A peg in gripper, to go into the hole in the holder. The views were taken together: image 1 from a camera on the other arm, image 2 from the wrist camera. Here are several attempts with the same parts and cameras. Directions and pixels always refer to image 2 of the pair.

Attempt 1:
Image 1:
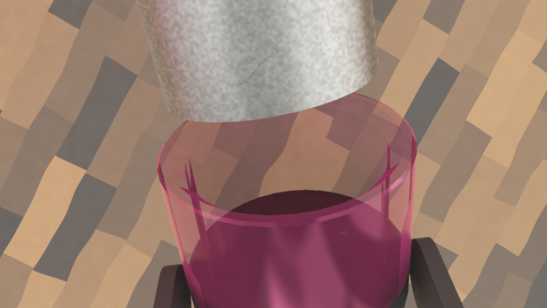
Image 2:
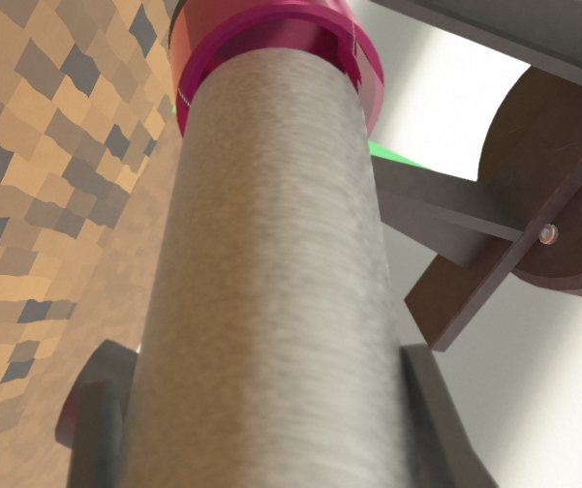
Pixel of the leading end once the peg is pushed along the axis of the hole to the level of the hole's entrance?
(267,106)

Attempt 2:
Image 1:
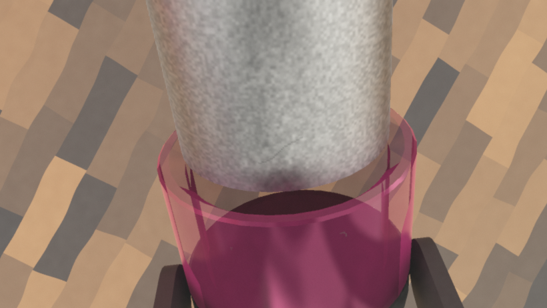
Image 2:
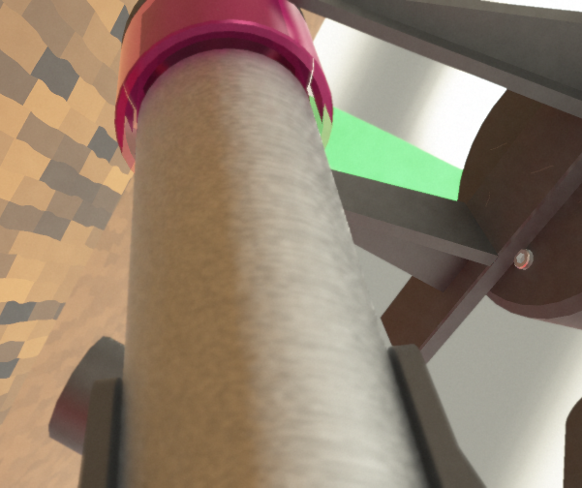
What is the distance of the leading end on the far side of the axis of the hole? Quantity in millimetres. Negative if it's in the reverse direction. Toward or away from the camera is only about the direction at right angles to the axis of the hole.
0.0
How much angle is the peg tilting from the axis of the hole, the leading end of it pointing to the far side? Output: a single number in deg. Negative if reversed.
0
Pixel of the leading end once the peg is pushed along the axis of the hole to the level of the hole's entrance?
(224,126)

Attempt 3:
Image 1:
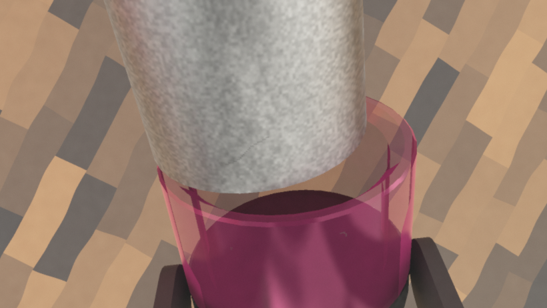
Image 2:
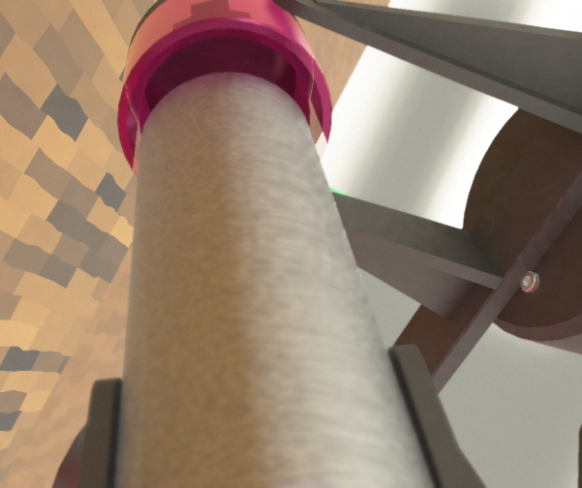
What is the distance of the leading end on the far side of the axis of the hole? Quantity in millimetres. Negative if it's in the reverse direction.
3.8
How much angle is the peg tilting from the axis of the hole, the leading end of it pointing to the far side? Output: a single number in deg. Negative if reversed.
-2
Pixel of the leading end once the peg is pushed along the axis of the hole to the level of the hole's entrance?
(224,145)

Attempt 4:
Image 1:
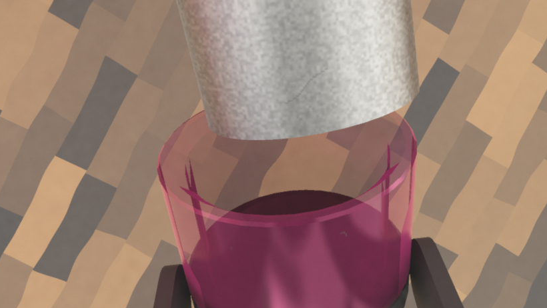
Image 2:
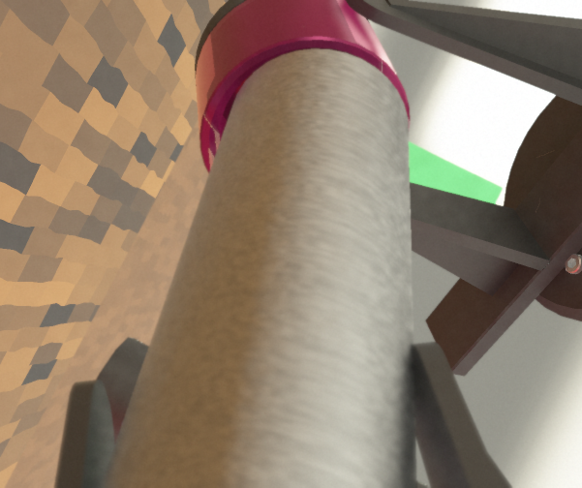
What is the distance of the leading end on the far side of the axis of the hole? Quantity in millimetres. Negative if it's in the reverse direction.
-3.9
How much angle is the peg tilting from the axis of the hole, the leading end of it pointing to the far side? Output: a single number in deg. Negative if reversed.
4
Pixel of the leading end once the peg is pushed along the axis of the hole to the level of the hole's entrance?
(312,116)

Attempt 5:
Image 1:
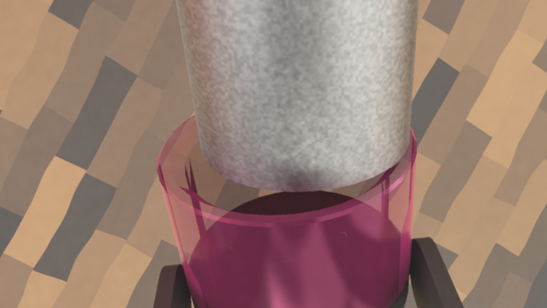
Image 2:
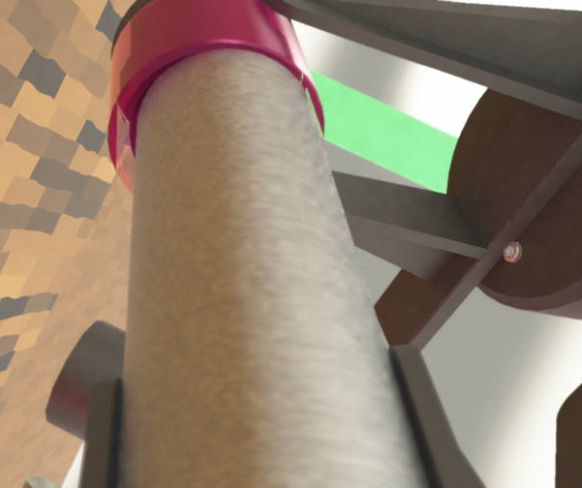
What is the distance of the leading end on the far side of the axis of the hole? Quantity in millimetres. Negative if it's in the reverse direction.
-2.4
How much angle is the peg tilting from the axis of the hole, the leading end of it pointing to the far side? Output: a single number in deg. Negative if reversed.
3
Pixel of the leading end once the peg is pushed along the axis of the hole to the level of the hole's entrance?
(225,128)

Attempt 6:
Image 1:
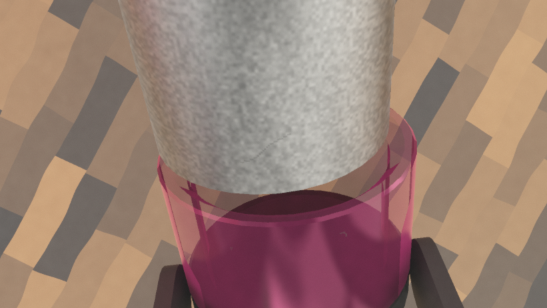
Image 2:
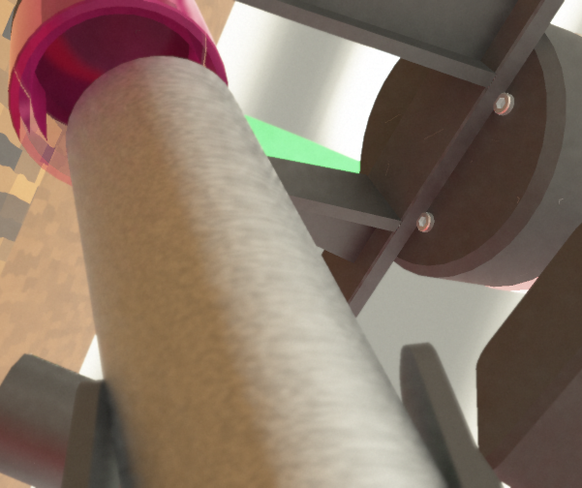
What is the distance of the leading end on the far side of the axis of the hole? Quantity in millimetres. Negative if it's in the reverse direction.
4.4
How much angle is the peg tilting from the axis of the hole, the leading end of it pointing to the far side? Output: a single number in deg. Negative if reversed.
-1
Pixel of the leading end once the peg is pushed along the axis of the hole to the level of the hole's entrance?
(151,120)
